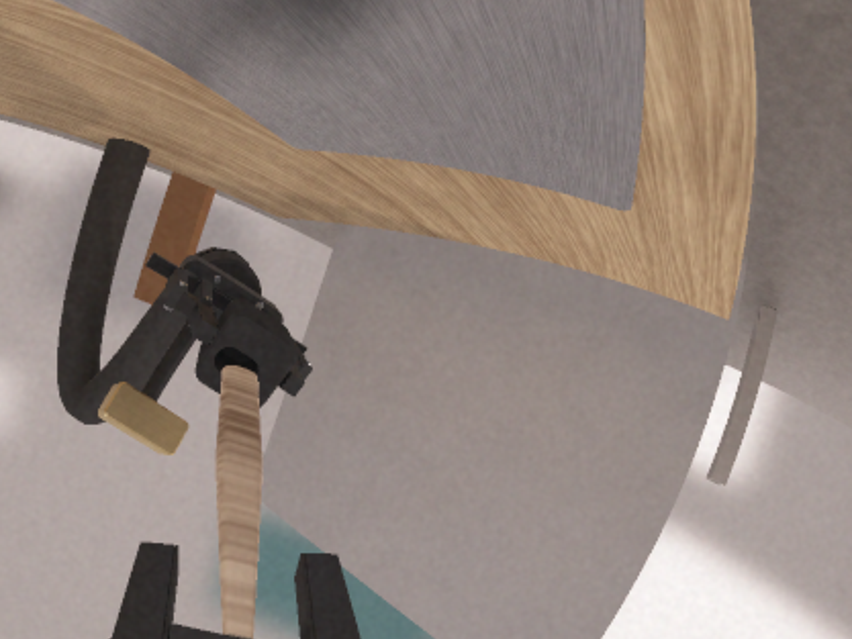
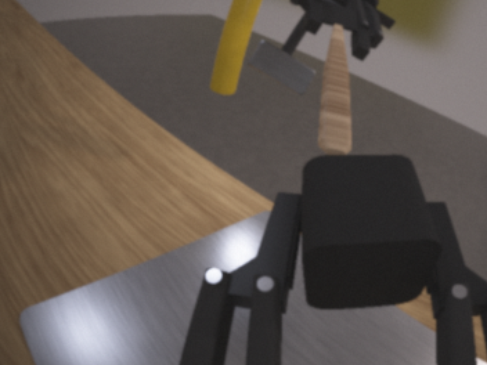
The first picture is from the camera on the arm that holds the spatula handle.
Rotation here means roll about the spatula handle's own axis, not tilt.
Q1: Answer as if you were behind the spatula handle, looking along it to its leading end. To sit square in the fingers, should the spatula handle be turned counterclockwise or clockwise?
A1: counterclockwise

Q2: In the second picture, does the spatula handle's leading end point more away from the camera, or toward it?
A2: toward

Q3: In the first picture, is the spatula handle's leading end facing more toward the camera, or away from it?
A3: away

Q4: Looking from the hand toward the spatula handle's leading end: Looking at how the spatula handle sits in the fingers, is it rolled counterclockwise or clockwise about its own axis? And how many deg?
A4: clockwise, 15°

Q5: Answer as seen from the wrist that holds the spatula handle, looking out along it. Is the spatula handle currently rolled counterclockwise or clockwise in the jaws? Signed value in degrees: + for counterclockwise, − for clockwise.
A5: -15

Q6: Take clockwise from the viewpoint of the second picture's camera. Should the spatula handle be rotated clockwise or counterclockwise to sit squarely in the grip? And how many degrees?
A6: clockwise, 15°
